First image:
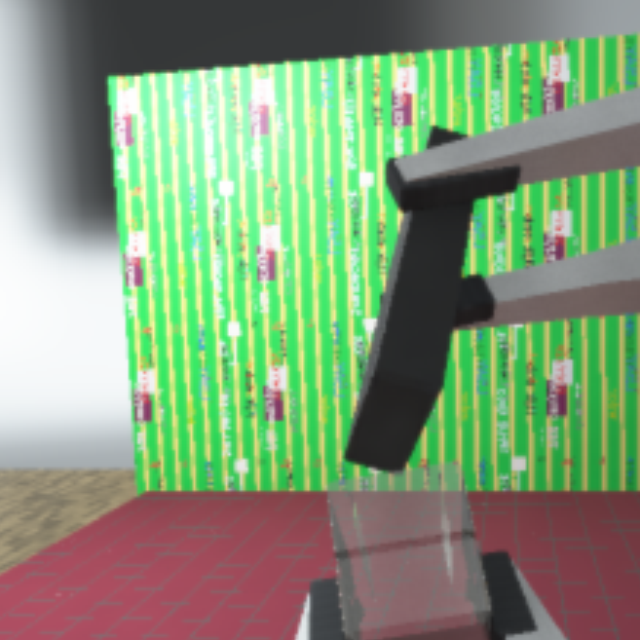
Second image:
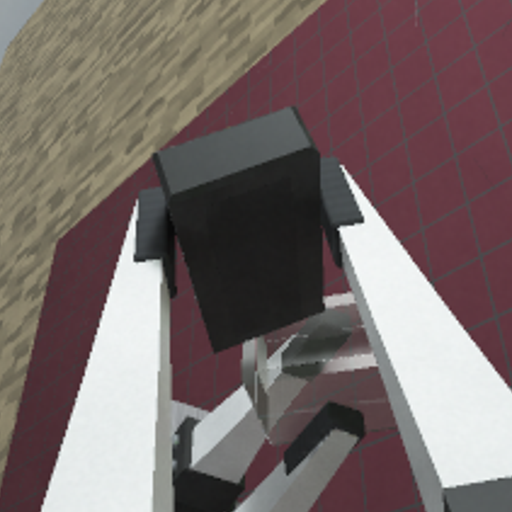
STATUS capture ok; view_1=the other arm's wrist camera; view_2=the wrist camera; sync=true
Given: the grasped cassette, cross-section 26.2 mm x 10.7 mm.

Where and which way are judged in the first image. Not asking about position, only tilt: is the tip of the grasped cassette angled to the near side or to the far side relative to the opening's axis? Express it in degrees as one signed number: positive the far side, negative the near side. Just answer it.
-11
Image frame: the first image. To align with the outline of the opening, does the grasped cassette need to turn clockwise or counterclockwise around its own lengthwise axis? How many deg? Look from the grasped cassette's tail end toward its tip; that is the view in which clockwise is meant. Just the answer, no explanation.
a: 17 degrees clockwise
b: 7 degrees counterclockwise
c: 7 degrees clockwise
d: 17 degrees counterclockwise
a
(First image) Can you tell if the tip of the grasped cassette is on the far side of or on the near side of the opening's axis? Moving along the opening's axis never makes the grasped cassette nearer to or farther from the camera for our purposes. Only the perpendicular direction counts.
Near side
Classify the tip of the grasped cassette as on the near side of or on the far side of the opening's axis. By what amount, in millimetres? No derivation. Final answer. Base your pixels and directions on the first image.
Near side, 10 mm
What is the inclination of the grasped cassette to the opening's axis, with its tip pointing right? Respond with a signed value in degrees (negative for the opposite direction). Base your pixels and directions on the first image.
-17
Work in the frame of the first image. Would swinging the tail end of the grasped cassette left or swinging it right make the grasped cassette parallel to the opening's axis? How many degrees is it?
Left, 17 degrees
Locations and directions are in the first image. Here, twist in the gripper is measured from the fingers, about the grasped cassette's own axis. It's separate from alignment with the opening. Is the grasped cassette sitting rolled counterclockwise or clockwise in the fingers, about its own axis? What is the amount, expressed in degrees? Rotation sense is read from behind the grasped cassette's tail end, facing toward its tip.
Counterclockwise, 11 degrees
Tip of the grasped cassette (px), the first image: [388, 430]
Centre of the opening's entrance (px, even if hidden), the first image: [400, 516]
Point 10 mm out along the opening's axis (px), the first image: [391, 462]
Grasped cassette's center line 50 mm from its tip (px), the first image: [431, 228]
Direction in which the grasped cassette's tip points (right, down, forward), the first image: [-0.19, 0.77, -0.61]
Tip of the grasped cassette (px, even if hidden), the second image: [261, 312]
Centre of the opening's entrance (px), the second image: [317, 334]
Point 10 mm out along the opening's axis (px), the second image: [306, 305]
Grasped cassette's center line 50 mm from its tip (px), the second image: [241, 196]
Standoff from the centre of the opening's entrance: 11 mm
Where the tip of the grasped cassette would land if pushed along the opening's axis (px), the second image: [274, 343]
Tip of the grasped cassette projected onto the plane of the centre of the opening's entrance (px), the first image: [398, 491]
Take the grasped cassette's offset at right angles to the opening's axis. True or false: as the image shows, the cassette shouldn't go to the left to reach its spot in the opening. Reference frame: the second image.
True
